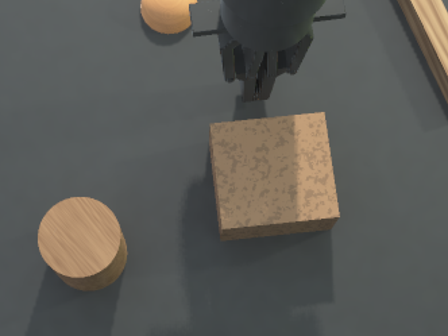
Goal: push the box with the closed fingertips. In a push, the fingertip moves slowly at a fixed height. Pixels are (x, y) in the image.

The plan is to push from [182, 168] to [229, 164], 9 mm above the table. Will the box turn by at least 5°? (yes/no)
yes

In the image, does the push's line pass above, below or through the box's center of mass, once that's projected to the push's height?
Above it

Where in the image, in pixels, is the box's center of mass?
[271, 177]
